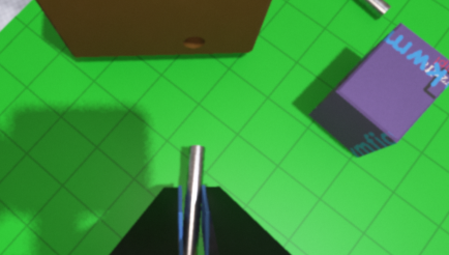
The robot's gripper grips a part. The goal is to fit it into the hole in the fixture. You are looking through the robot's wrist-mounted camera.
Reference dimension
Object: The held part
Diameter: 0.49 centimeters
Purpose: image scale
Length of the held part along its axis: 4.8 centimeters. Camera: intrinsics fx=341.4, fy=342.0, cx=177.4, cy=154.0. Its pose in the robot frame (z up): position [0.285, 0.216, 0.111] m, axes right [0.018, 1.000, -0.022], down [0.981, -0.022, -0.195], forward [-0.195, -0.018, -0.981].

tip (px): (197, 147)
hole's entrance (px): (194, 42)
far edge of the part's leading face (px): (197, 148)
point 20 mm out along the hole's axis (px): (195, 103)
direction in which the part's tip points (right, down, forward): [0.08, -0.98, 0.17]
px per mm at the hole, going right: 3.2
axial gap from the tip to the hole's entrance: 32.2 mm
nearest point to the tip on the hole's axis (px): (197, 143)
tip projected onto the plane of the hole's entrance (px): (194, 49)

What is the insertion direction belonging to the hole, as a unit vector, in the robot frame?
[-1.00, 0.00, 0.00]

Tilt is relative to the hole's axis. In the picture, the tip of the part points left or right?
right

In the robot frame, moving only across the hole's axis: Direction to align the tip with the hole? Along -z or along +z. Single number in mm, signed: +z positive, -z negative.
4.2

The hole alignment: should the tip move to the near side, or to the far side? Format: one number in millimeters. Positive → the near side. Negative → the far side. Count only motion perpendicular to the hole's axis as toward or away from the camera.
4.2

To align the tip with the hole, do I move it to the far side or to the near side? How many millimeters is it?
4.2 mm to the near side

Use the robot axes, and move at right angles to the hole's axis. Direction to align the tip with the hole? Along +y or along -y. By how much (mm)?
0.2 mm -y

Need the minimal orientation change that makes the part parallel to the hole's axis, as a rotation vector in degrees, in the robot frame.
[0, -1, 6]
